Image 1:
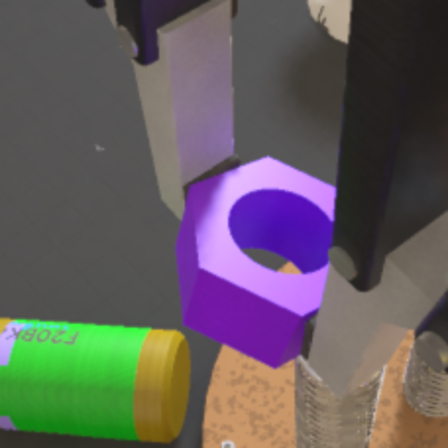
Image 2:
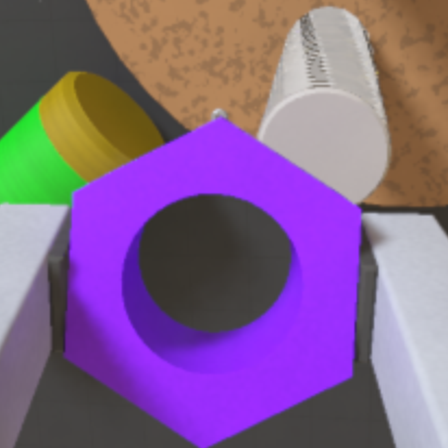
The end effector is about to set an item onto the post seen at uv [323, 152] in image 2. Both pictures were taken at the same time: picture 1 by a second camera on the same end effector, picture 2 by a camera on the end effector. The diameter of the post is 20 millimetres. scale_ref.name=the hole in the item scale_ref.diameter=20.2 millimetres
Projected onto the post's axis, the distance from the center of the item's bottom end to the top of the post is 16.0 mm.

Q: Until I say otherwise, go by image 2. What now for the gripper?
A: Tilt the item's rear end 4.2 degrees left and 16.7 degrees away from the camera, pivoting on its leading end. Move the item 1.20 cm right and 1.17 cm towards the camera. Then slide it straight on.

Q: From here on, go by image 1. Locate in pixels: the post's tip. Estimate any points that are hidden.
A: (341, 346)

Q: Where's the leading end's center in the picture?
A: (260, 288)

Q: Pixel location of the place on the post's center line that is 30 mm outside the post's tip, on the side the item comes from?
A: (349, 262)

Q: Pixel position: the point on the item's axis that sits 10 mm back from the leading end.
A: (273, 255)

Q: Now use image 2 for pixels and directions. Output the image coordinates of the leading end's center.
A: (214, 256)

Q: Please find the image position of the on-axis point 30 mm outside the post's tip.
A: (319, 240)

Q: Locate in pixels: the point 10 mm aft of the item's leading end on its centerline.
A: (212, 271)

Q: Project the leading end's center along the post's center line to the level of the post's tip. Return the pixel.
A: (229, 209)

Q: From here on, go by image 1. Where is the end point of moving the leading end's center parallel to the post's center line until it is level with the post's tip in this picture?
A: (263, 329)
